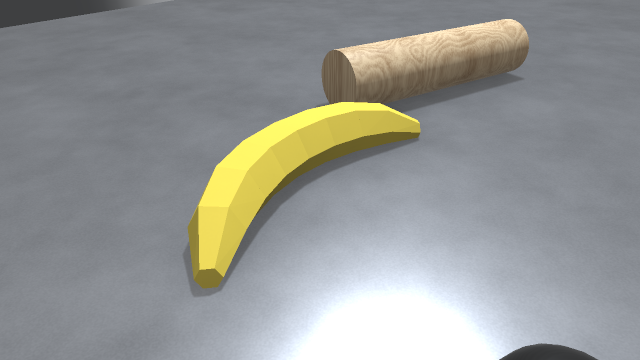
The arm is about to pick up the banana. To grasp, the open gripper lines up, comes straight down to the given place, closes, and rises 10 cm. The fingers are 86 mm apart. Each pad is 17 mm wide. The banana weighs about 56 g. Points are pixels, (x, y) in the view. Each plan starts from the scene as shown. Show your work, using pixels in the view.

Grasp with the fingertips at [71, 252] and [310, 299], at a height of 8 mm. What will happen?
Way in: clear.
The fingers overlap it by 3 mm from their tips.
They meet a corner or a slope.
That's too steep for friction to hold.
Answer: It slips out of the fingers as they lift.

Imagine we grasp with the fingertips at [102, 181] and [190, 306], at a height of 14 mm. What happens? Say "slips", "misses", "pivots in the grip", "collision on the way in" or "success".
Way in: clear.
Between the pads: nothing. They close 8 mm to the side of it.
Answer: misses

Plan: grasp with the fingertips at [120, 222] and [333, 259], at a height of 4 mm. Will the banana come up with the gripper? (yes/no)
Way in: clear.
The fingers overlap it by 17 mm from their tips.
Width at the pads: 23 mm
Once gripped, the pads press on it about 5° from head-on.
Weight: about 56 g
Center of mass: [298, 156], 58 mm horizontally from the middle of where it's gripped
The pads can hold that.
Answer: yes

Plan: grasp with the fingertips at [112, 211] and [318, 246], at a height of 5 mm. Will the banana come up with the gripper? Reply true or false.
Way in: clear.
The fingers overlap it by 16 mm from their tips.
Width at the pads: 24 mm
Once gripped, the pads press on it about 5° from head-on.
Weight: about 56 g
Center of mass: [298, 156], 56 mm horizontally from the middle of where it's gripped
The pads can hold that.
Answer: true

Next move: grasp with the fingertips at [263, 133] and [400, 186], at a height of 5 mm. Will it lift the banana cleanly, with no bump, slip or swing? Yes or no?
Way in: clear.
The fingers overlap it by 19 mm from their tips.
Width at the pads: 30 mm
Once gripped, the pads press on it about 5° from head-on.
Weight: about 56 g
Center of mass: [298, 156], 19 mm horizontally from the middle of where it's gripped
The pads can hold that.
Answer: Yes

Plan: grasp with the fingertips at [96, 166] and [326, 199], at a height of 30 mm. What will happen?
Way in: clear.
Between the pads: nothing. They close 9 mm short of it.
Answer: The fingers miss it, and close on air.

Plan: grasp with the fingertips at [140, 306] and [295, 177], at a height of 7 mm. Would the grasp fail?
Way in: a finger hits the banana at [286, 136].
Answer: Yes.
